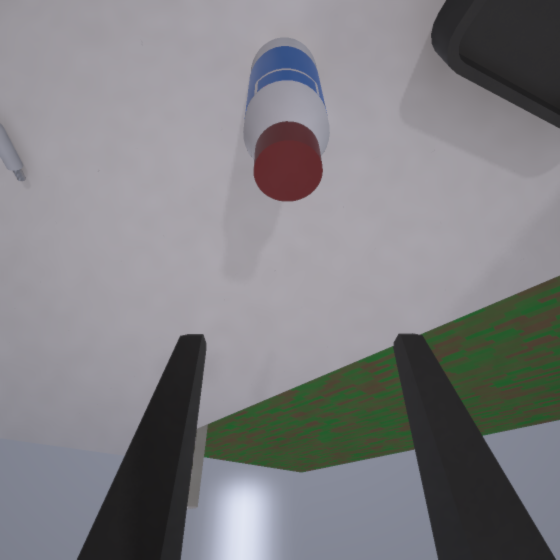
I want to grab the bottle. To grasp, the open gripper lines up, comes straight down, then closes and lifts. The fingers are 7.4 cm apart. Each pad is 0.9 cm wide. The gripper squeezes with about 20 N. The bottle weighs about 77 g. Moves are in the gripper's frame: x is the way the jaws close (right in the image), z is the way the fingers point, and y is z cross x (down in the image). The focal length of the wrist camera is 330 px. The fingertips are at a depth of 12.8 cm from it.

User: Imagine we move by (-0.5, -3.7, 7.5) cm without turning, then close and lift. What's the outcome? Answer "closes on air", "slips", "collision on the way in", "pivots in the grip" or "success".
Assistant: success

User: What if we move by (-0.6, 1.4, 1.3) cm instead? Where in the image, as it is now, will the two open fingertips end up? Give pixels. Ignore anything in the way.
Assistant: (200, 328) and (367, 327)

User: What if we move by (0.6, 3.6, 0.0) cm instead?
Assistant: (229, 376) and (386, 376)
